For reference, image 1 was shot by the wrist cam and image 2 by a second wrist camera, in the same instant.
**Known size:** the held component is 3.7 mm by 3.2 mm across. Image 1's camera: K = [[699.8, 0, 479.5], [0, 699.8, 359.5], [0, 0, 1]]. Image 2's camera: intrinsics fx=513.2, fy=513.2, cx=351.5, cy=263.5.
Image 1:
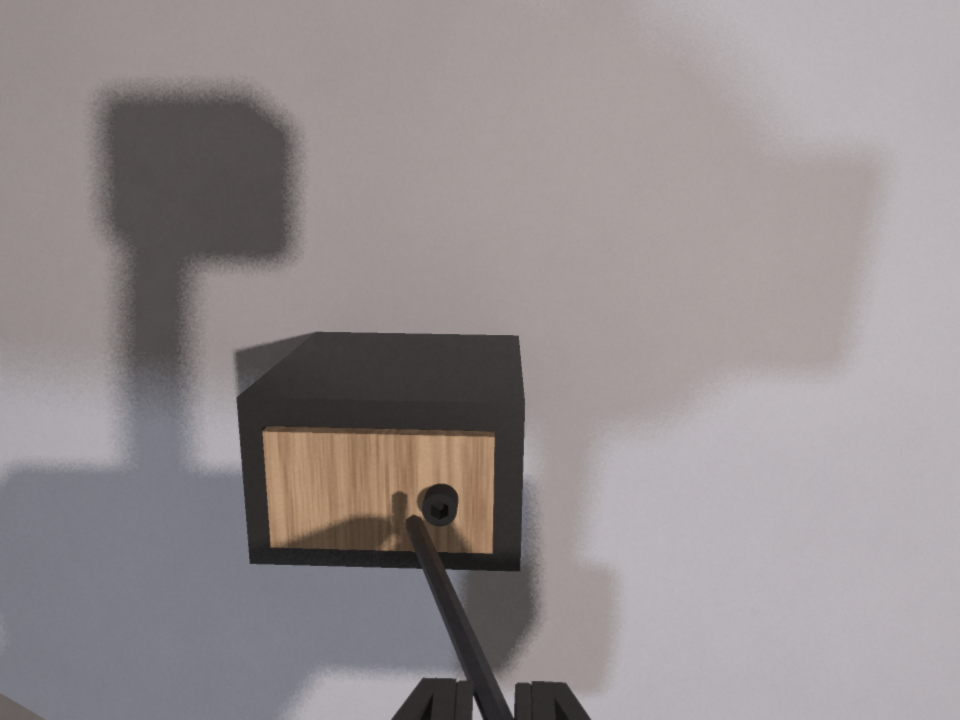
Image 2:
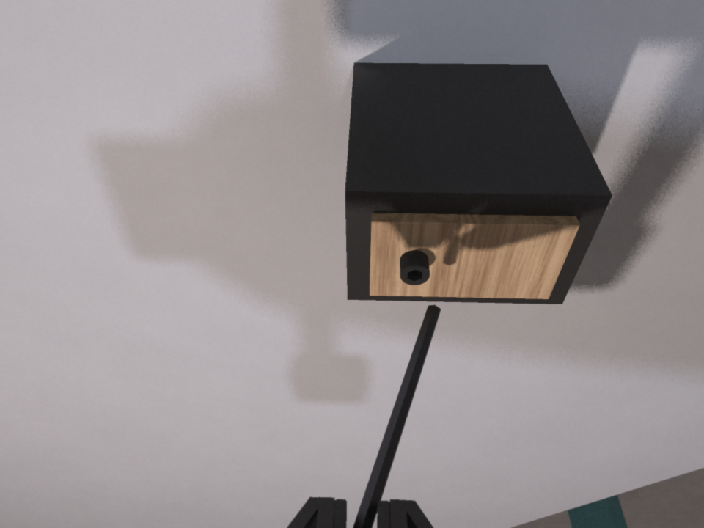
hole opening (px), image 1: [439, 510]
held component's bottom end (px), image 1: [413, 522]
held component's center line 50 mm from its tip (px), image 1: [486, 690]
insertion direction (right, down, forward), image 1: [0.03, -0.25, 0.97]
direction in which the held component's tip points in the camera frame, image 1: [-0.28, -0.23, 0.93]
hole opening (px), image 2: [415, 275]
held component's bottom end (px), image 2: [434, 308]
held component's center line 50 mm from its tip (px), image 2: [367, 512]
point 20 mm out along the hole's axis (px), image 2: [419, 340]
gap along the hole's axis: 9 mm
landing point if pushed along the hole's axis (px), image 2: [431, 280]
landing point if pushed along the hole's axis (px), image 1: [418, 501]
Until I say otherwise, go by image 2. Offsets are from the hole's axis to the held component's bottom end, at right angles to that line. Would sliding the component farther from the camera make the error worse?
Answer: Yes
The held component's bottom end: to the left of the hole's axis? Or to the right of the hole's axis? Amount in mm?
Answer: right, 4 mm
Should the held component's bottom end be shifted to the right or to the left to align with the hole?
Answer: left
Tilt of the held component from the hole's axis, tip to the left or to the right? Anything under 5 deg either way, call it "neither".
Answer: right
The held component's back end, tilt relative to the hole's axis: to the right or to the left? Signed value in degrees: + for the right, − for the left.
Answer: -18
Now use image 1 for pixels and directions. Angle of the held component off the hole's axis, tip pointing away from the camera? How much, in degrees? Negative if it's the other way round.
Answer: +5
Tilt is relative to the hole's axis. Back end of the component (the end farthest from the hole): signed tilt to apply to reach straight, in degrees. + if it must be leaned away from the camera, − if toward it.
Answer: 5°
